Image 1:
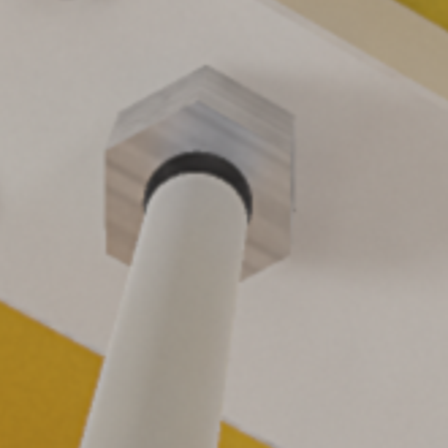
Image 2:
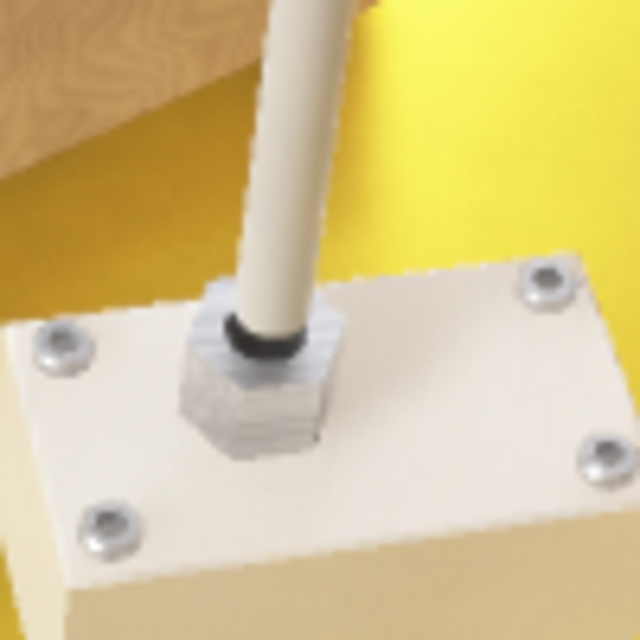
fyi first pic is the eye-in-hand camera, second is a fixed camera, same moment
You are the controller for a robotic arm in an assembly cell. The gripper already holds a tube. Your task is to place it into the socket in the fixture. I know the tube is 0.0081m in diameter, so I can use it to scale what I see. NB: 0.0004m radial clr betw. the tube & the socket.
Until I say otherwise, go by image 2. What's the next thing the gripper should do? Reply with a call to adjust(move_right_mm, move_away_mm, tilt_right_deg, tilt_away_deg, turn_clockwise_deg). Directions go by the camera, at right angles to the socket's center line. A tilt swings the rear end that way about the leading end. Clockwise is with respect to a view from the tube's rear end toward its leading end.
adjust(-0.3, 0.1, 0, 0, 0)
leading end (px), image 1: (196, 222)
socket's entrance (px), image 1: (197, 203)
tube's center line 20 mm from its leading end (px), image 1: (178, 306)
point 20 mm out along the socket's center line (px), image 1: (180, 285)
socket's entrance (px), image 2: (266, 329)
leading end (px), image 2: (272, 307)
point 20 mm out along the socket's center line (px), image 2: (283, 204)
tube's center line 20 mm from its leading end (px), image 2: (289, 180)
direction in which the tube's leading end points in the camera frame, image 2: [-0.11, 0.70, 0.70]
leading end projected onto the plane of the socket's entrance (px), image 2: (269, 331)
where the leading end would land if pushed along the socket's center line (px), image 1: (199, 207)
